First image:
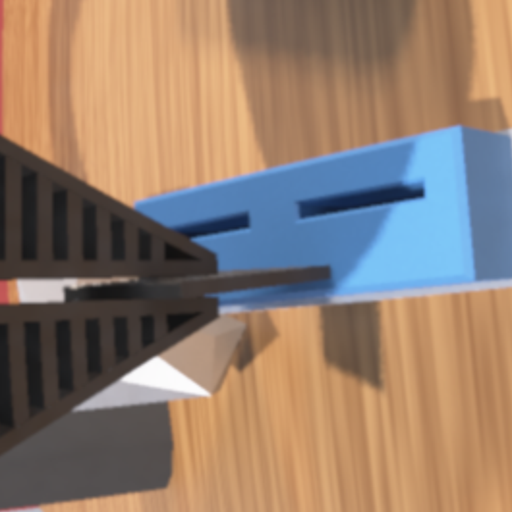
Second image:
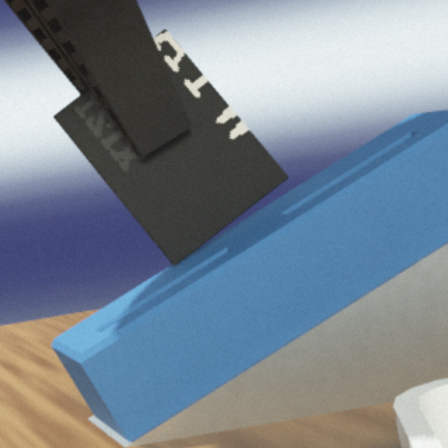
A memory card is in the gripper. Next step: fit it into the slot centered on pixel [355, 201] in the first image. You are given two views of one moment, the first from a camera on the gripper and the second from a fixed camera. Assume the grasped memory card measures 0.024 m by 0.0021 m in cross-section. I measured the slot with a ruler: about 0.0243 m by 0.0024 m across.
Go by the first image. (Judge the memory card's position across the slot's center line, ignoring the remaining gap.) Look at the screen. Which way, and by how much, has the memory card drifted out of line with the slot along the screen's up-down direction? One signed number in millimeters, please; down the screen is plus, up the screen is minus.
+11.3 mm

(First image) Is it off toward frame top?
No

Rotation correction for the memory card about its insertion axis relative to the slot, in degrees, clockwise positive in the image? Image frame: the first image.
-3

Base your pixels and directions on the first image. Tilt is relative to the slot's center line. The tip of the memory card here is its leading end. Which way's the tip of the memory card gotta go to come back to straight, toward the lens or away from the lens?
Toward

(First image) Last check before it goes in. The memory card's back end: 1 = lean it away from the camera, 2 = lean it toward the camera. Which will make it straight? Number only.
1

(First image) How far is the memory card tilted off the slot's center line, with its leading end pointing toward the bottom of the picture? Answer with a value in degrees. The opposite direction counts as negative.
-3

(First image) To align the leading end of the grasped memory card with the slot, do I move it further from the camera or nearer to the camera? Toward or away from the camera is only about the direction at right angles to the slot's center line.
Nearer

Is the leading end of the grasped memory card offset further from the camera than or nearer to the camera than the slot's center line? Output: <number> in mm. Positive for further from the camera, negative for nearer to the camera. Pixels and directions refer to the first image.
16.3

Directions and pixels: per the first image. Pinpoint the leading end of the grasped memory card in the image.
(270,274)

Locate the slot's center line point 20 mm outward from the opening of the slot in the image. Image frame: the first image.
(257,195)

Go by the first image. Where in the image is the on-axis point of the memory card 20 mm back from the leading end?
(181,284)

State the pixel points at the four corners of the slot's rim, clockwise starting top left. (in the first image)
(296,204), (421,180), (423,197), (297,219)

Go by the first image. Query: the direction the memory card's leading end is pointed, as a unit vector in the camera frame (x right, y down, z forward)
[0.47, -0.05, 0.88]

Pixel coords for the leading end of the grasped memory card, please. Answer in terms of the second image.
(230,221)

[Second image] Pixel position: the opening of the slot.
(164,289)

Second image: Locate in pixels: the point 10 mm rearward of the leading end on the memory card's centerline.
(192,174)

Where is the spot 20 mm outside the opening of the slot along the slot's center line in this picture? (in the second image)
(96,181)

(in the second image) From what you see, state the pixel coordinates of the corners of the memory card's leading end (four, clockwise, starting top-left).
(172,265), (285,177), (289,177), (175,266)

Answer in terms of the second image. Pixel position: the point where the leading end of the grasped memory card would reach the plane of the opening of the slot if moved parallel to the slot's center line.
(235,229)

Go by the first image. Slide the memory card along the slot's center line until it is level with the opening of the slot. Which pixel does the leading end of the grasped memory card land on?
(276,274)
